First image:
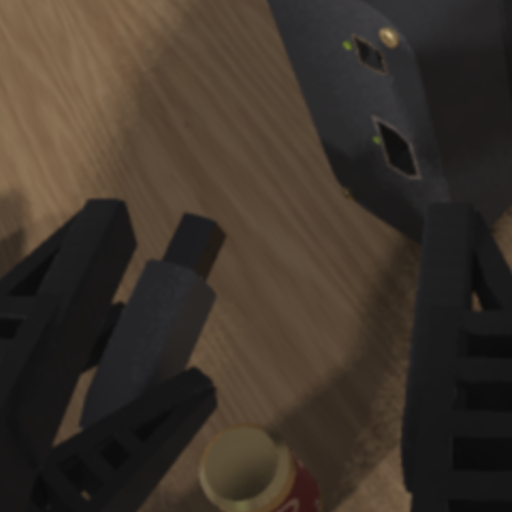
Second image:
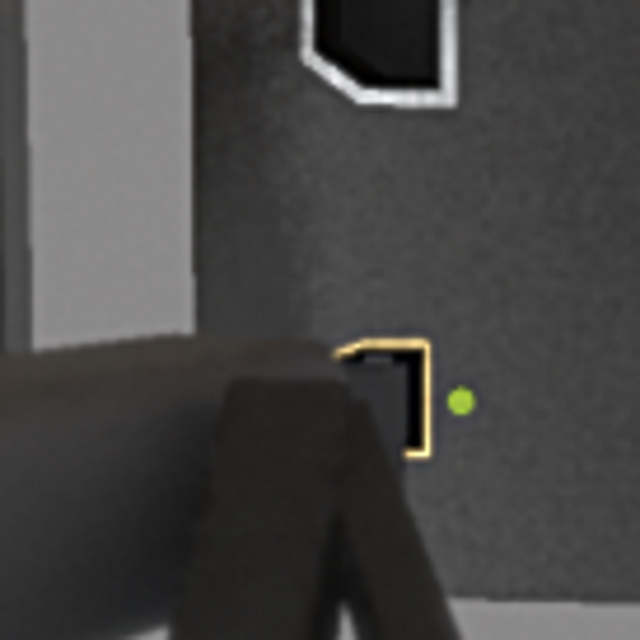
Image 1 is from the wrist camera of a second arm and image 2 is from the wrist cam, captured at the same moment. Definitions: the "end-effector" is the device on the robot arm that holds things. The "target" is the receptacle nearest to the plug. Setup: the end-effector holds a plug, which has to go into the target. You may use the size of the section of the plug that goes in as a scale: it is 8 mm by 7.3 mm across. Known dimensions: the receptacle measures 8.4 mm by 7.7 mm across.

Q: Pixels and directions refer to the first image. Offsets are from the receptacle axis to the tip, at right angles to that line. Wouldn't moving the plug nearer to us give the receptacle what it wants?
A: Yes

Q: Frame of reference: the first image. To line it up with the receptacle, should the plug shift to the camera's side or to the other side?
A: the camera's side

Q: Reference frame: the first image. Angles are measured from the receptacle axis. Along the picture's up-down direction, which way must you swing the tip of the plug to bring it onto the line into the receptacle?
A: Downward

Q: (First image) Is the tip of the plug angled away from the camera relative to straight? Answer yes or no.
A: yes

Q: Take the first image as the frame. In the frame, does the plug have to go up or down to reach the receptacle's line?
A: It has to go up in the frame.
